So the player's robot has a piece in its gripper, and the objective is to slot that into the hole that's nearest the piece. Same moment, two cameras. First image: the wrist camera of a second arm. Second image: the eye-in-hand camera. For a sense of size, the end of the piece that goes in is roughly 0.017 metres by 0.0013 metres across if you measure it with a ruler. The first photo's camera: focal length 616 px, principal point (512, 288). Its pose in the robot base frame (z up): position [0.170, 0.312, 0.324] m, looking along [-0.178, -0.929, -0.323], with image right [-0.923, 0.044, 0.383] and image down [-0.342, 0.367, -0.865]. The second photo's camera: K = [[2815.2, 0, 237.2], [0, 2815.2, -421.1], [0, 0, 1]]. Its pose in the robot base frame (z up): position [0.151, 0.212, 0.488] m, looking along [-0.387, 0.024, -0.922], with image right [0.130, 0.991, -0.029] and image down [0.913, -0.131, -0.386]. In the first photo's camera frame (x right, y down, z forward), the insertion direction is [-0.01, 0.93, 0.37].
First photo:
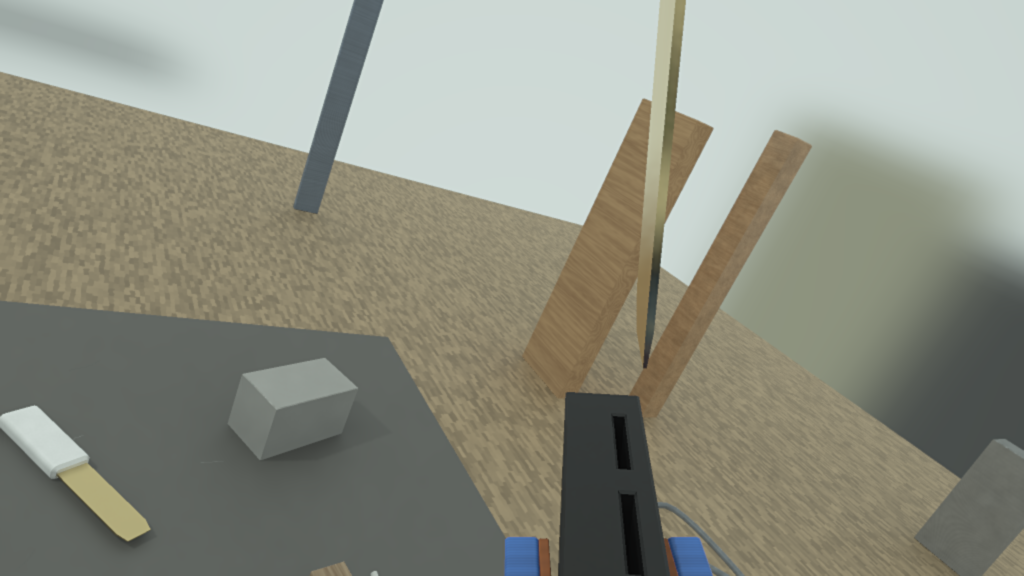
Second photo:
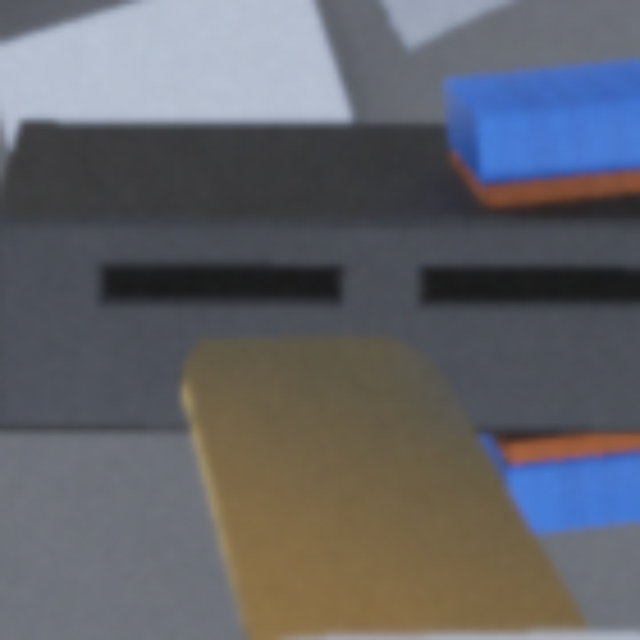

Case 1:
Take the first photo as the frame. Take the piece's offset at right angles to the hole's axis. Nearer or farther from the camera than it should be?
nearer
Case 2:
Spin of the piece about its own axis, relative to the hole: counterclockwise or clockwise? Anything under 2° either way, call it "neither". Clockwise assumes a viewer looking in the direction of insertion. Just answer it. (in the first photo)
neither
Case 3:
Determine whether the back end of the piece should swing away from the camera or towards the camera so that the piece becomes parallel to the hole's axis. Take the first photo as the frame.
away
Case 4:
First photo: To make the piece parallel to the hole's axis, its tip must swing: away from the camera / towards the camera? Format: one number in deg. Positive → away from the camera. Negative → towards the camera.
-4
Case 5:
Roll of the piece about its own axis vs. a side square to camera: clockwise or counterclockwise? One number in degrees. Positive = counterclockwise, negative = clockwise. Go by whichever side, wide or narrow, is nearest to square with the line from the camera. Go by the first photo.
8
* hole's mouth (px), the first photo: (621, 439)
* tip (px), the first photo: (641, 348)
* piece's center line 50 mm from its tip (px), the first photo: (667, 52)
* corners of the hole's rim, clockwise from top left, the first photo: (613, 414), (624, 414), (631, 468), (618, 467)
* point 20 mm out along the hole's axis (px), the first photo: (629, 350)
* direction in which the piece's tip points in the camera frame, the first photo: [0.01, 0.90, 0.43]
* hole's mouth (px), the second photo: (221, 285)
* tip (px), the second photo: (295, 341)
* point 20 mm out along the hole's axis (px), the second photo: (226, 353)
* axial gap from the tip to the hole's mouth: 23.0 mm
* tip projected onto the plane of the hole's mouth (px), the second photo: (282, 264)
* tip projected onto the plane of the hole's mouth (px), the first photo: (631, 454)
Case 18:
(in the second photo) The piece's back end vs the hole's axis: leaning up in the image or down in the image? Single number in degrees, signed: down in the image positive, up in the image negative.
1
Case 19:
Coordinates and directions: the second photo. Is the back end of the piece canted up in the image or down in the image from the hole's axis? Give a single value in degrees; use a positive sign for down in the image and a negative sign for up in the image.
1
